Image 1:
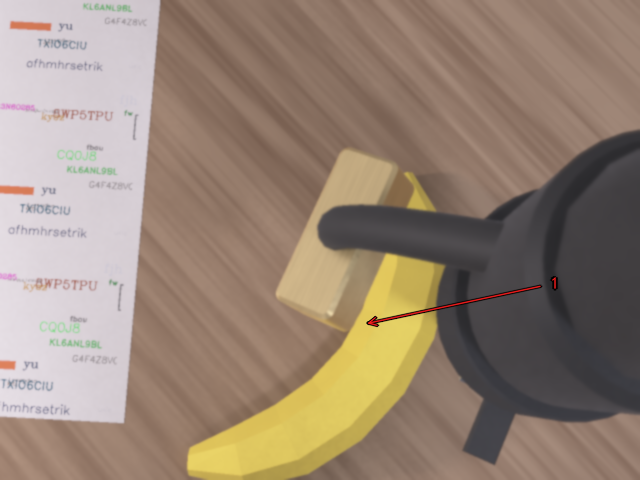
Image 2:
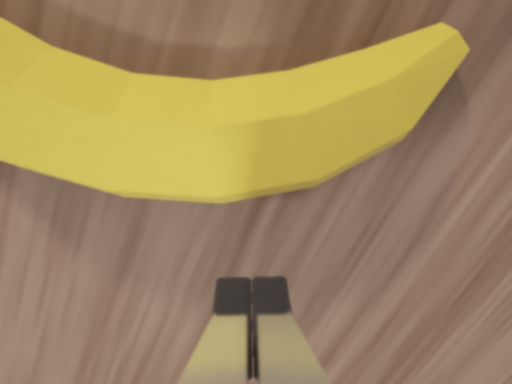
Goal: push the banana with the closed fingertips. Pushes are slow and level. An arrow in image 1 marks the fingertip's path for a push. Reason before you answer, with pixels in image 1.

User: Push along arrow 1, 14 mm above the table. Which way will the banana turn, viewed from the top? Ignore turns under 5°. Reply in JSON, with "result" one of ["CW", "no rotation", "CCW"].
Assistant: Center of mass: (354, 356)
Path: (540, 286) to (368, 323)
Looking along the push, its line passes 14 mm right of the center of mass.
Pushing on the right turns it counterclockwise.
Answer: {"result": "CCW"}
